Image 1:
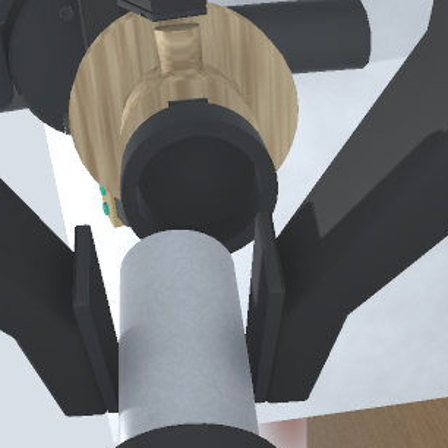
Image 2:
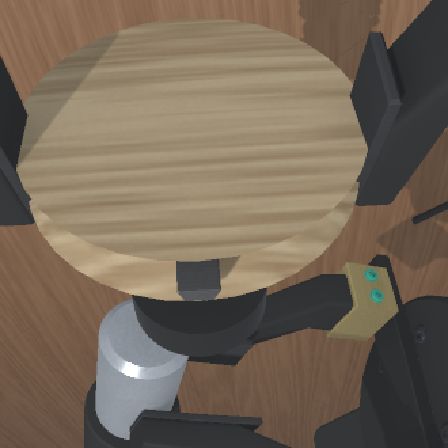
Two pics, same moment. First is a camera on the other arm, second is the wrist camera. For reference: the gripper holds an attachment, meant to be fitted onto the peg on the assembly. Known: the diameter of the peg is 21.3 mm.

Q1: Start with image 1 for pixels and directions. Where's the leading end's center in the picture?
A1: [199, 194]
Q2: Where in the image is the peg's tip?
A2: [176, 266]
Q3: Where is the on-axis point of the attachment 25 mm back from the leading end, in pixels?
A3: [190, 145]
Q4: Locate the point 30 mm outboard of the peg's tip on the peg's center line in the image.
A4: [170, 175]
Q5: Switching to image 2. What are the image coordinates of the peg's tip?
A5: [146, 332]
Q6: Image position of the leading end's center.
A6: [199, 298]
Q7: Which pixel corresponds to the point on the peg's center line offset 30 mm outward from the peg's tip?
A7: [161, 252]
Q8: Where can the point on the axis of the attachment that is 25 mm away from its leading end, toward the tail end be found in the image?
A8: [196, 229]
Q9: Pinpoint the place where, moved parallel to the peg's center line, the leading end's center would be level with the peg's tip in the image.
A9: [195, 314]
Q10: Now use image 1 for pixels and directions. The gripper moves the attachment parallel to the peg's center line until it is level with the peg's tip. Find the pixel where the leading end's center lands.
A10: [202, 217]
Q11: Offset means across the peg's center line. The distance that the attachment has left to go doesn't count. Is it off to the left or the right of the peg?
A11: right
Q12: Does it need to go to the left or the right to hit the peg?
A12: left
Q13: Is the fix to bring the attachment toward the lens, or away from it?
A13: Away from the lens, 11.2 mm.
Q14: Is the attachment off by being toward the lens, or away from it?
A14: Toward the lens, 11.2 mm.
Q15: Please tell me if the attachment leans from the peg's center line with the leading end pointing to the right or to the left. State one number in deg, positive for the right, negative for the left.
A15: 1
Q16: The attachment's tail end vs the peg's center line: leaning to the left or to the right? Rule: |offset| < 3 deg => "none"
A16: none
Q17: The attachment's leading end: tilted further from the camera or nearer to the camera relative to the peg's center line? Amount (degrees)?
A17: 11 deg nearer
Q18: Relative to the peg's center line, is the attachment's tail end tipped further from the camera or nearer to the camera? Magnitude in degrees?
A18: 11 deg further
